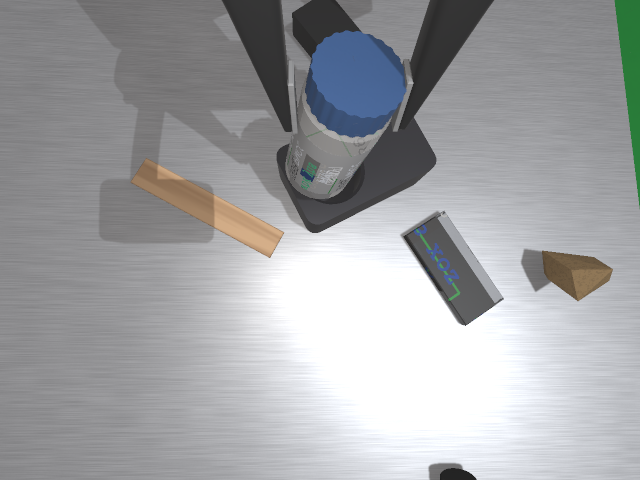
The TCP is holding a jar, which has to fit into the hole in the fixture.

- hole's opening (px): (330, 170)
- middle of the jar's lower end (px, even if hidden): (317, 169)
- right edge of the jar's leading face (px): (344, 177)
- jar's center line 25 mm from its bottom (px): (327, 146)
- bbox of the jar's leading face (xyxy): [288, 143, 344, 196]
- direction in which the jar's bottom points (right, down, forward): [-0.20, 0.23, 0.95]
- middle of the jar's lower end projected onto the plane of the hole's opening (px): (316, 177)
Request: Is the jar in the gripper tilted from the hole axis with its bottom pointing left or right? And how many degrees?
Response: left, 7.0°
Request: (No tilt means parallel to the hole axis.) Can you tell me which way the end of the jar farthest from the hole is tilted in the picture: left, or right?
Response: Right
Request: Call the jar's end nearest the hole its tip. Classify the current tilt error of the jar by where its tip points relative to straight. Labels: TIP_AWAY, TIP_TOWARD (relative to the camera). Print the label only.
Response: TIP_TOWARD
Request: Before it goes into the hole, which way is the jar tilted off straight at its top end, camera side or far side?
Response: Far side
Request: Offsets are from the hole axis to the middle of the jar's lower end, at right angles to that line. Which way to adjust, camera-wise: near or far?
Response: Far.
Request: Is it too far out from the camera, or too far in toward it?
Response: Too far in toward the camera, 6 mm.
